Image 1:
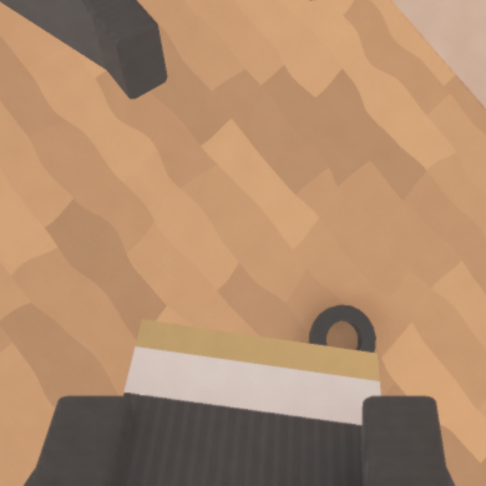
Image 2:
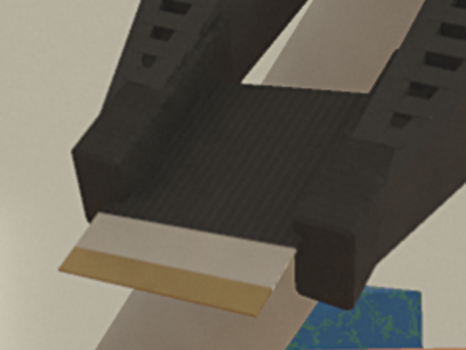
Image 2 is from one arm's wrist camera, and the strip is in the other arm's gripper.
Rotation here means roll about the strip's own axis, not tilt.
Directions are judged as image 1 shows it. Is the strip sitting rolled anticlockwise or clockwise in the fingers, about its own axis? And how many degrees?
Clockwise, 11°
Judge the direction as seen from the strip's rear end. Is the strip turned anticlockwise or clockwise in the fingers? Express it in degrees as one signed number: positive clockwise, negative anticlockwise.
11
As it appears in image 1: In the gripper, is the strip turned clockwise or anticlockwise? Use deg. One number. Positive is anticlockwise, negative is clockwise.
-11
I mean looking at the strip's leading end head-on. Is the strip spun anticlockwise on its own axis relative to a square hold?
Yes
